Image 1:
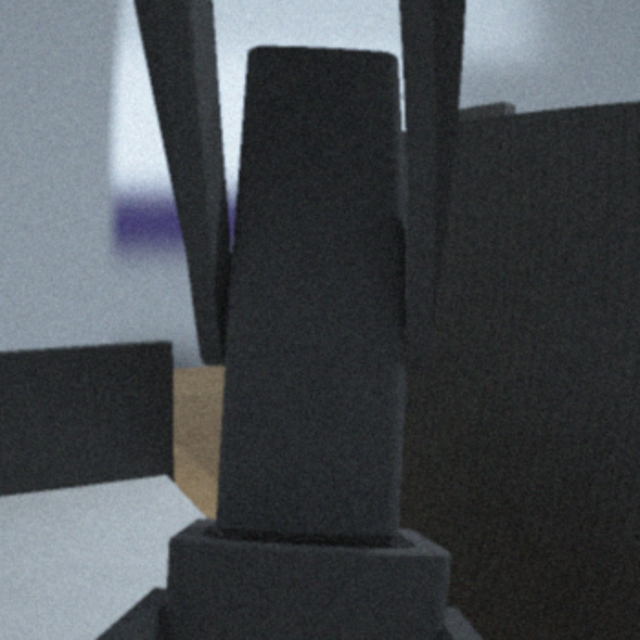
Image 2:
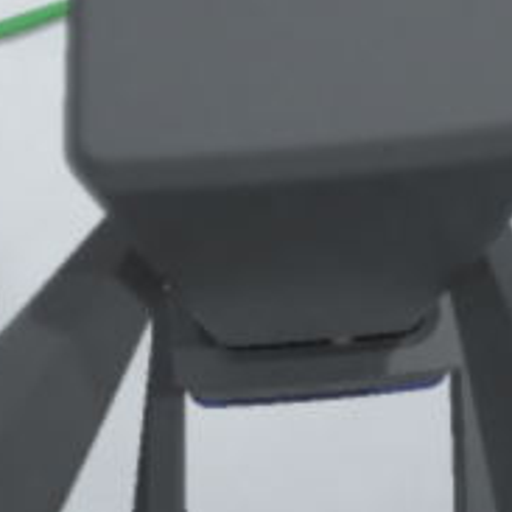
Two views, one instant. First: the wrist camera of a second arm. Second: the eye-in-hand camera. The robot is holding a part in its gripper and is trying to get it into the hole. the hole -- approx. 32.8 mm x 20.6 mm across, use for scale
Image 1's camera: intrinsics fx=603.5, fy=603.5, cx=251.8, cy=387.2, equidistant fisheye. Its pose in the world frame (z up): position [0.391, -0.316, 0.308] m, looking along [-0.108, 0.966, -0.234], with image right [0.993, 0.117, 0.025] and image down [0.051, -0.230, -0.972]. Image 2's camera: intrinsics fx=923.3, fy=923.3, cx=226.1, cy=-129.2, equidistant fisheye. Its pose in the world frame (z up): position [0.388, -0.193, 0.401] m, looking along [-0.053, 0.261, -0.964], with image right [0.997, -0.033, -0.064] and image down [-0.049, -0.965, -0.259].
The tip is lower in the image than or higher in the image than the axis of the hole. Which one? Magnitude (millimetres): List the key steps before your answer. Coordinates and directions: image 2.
Tip at (312, 280), hole at (316, 279)
Gap along the axis ≈ 0.2 mm
Pushed straight in, it lands at (312, 281)
Its miss has a component of 1.7 px down in the image
Scale that way ≈ 6.27 px/mm
Offset = 1.7 / 6.27 = 0.3 mm
Final answer: lower, 0.3 mm
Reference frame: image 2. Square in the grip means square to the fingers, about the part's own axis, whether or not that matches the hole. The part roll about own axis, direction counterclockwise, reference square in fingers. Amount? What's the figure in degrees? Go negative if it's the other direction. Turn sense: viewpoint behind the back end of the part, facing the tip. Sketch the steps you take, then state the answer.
Across its tip, its midline runs from (220, 287) to (404, 271)
Square in the fingers, that would run from (220, 272) to (404, 286)
So it's rolled about 10° counterclockwise
Final answer: +10
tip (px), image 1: (305, 534)
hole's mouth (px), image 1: (308, 535)
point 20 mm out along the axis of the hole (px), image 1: (315, 425)
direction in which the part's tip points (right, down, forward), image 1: [-0.06, 0.99, -0.11]
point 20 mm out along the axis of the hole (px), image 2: (318, 255)
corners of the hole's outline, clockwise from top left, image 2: (205, 223), (414, 205), (430, 332), (211, 352)
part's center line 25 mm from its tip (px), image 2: (314, 250)
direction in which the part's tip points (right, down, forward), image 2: [0.08, 0.57, 0.82]
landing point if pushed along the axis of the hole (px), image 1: (305, 535)
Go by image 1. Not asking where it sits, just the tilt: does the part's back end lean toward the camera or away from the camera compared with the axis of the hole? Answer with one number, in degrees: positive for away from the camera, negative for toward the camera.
0
